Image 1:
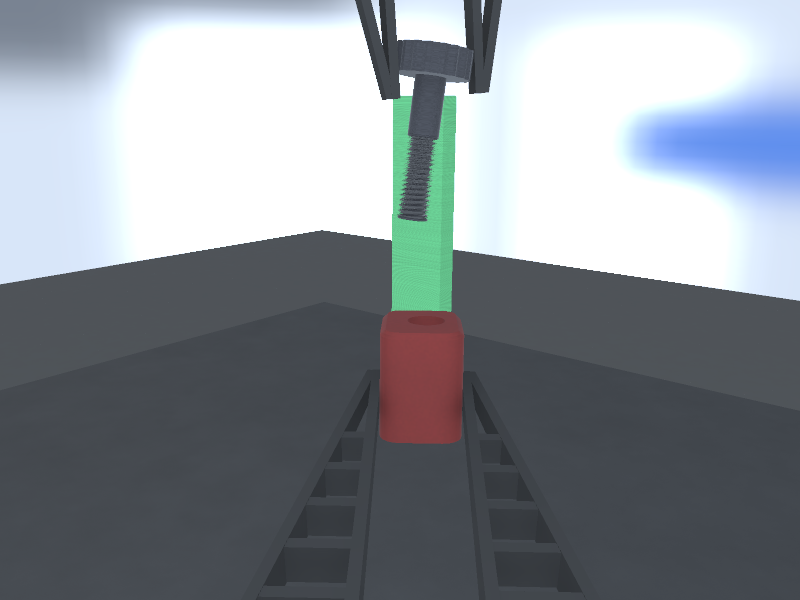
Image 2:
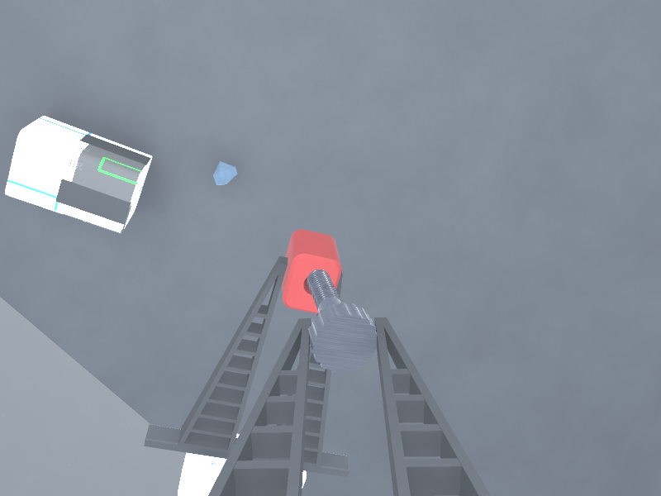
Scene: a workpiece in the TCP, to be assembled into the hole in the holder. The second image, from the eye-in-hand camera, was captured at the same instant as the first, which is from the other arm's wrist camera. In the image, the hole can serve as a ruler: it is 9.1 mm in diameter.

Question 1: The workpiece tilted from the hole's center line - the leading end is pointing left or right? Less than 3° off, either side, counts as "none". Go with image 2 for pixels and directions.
Left

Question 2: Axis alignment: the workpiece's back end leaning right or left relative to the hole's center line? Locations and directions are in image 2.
Right

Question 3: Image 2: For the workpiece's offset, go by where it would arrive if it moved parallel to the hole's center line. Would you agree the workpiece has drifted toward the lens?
Yes
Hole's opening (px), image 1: (426, 320)
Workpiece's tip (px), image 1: (412, 219)
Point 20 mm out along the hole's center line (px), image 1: (427, 238)
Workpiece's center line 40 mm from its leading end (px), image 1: (433, 55)
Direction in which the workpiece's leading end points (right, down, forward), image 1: [-0.13, 0.97, 0.18]
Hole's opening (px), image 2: (315, 284)
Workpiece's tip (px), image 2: (318, 279)
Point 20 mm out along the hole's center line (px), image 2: (318, 310)
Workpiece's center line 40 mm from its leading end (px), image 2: (344, 340)
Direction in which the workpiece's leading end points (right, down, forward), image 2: [-0.20, -0.38, 0.90]
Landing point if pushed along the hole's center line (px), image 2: (314, 252)
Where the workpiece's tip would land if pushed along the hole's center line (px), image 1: (411, 307)
